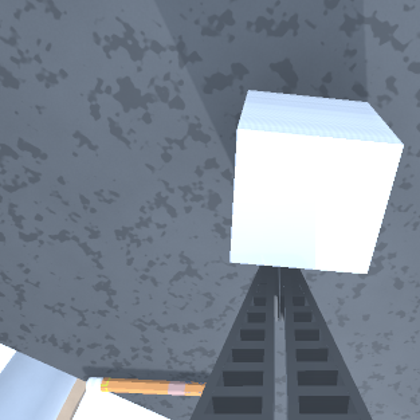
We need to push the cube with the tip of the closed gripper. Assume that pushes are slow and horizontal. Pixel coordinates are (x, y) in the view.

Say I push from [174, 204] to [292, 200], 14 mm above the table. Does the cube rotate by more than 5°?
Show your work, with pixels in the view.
In the view, it goes mostly right.
The center of mass is at [304, 176]. Projected to the push's height, it's at [302, 165].
The push's line passes below the center of mass.
Pushing right, below the center of mass, turns it counterclockwise.
Answer: Yes
